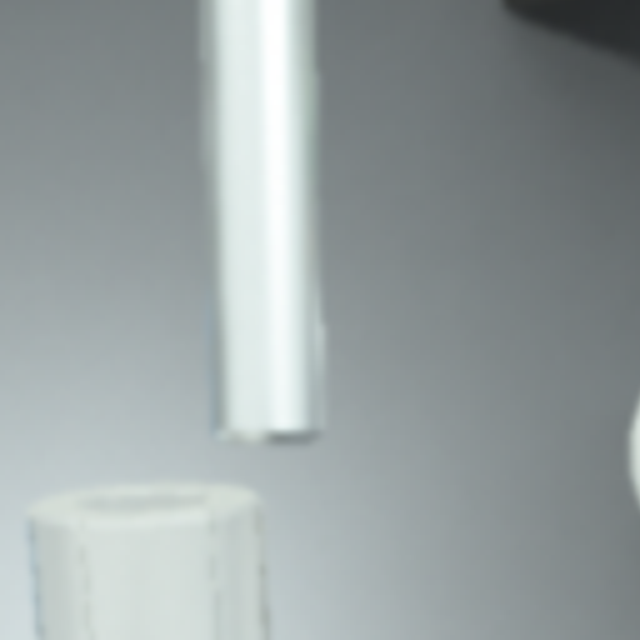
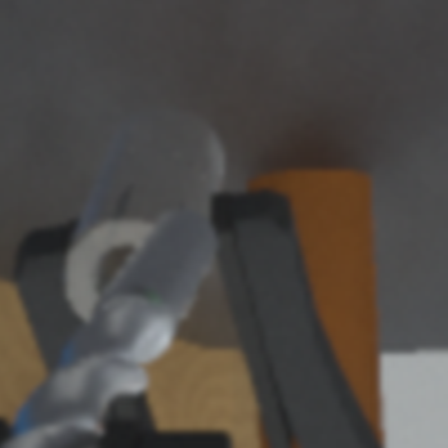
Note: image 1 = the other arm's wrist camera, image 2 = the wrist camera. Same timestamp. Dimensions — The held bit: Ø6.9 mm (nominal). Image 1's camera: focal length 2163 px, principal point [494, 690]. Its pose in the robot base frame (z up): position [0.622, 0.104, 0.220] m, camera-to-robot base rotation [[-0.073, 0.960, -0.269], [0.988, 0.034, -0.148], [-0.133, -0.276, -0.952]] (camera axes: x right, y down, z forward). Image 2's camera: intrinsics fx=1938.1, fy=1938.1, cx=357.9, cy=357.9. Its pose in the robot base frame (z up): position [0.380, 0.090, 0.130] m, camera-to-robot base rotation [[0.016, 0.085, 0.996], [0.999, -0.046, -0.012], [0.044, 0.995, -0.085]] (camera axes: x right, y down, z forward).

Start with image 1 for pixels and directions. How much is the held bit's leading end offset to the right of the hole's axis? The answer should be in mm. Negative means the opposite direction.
7.4

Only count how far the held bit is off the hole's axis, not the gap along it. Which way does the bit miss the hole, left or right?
right

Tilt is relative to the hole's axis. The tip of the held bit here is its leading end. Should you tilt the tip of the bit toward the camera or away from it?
away

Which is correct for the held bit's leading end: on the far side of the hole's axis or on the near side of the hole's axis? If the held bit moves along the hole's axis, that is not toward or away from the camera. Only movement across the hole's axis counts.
far side

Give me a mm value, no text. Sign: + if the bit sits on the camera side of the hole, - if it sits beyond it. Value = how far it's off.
-3.1

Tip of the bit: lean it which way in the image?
Right
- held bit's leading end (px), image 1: [266, 443]
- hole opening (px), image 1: [145, 500]
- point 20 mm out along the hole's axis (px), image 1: [121, 152]
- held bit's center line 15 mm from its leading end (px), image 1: [261, 193]
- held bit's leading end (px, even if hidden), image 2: [183, 241]
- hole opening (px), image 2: [129, 279]
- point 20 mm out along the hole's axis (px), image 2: [103, 364]
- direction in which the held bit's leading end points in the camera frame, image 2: [0.04, -0.26, 0.96]
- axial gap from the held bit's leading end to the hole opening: 2.6 mm
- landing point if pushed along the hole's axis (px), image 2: [186, 231]
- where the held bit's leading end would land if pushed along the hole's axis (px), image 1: [269, 486]

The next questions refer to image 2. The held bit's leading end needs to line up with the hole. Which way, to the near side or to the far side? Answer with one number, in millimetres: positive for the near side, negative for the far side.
-6.9

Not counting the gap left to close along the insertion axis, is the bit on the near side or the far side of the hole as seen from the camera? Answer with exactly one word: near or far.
near

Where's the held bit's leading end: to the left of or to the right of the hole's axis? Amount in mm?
4.2 mm right

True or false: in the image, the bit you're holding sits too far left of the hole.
False
